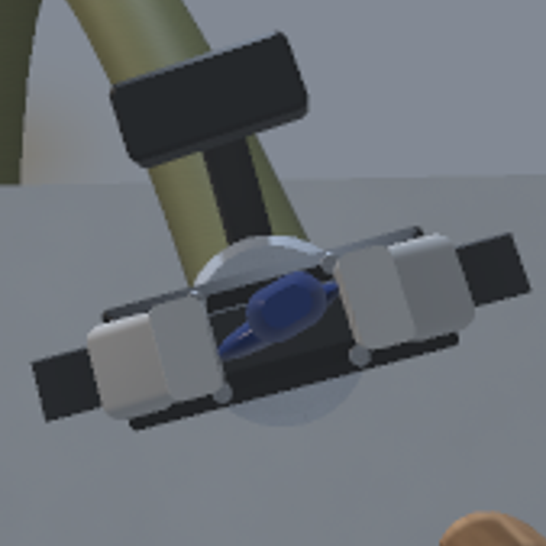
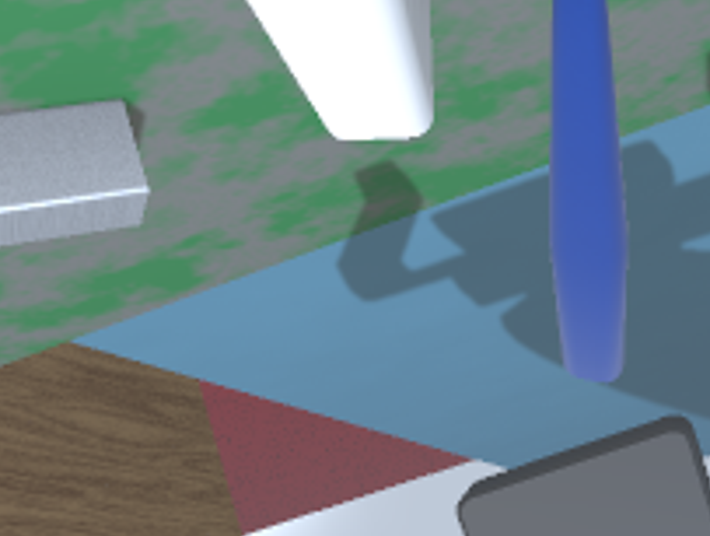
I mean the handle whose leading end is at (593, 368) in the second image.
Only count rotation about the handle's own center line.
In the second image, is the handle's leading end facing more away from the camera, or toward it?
away

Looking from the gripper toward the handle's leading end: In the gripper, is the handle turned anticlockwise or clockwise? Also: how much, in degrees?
14.0 degrees clockwise
